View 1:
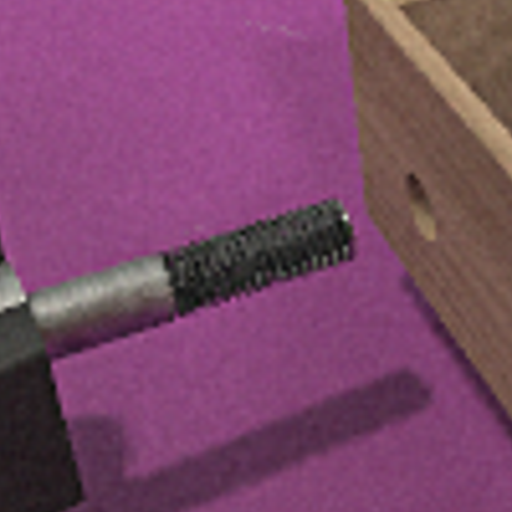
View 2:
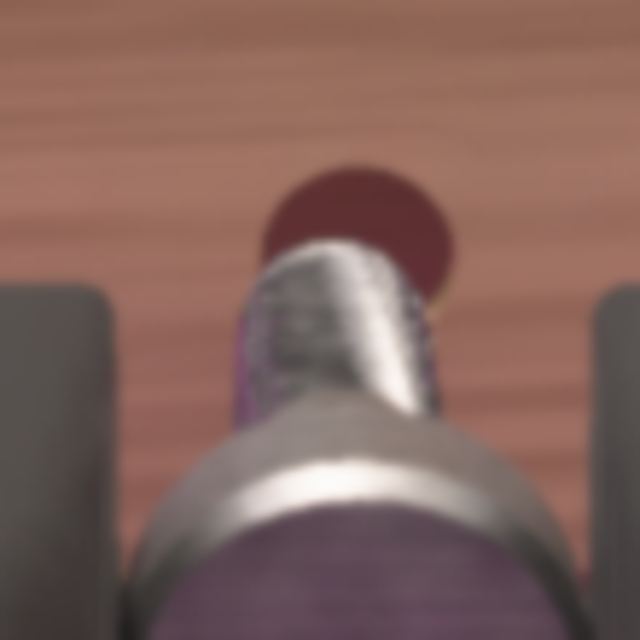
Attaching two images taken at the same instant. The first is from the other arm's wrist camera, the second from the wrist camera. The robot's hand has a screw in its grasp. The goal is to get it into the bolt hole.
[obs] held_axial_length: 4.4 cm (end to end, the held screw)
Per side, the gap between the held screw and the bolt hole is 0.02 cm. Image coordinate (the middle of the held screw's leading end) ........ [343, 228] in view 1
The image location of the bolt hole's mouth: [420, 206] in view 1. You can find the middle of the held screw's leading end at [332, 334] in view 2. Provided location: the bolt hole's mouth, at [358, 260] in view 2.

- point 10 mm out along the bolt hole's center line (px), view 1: [341, 234]
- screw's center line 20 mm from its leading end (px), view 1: [176, 283]
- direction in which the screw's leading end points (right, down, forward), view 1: [0.87, -0.23, 0.44]
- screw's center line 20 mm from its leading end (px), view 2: [342, 480]
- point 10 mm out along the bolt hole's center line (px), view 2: [360, 332]
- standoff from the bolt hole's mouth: 9 mm
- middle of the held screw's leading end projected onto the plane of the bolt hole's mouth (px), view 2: [332, 267]
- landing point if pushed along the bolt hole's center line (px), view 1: [416, 203]

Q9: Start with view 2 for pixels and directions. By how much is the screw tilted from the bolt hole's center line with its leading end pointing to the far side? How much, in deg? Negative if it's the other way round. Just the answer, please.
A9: 3

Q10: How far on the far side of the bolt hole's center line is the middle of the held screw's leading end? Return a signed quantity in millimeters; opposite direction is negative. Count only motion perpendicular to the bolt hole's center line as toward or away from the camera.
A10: 0

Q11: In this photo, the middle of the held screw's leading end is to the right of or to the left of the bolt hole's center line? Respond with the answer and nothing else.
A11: left

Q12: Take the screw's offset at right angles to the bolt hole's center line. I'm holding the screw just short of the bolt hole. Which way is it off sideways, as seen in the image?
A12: Left.
